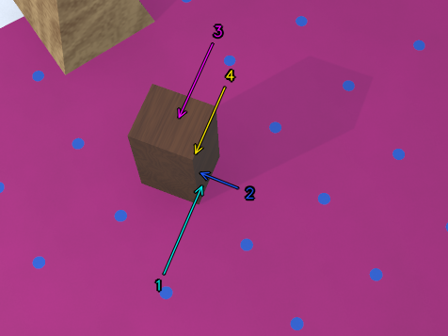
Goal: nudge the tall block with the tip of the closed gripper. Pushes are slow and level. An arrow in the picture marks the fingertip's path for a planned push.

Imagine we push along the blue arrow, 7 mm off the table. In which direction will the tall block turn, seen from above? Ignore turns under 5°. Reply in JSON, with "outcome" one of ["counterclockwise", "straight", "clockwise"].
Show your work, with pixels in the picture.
The push goes from [237, 188] to [201, 173].
In the picture, it goes mostly left.
The center of mass is at [176, 147]. Projected to the push's height, it's at [179, 164].
The push's line passes through the center of mass.
Pushing left, through the center of mass, slides it with almost no turn.
Answer: {"outcome": "straight"}
